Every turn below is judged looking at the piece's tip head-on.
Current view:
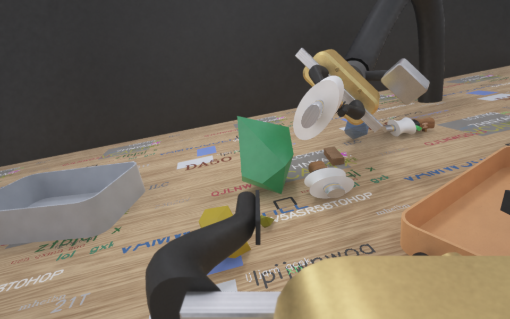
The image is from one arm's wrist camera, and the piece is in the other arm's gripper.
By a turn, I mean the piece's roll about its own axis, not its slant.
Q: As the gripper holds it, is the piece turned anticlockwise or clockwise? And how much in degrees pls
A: Anticlockwise, 14 deg
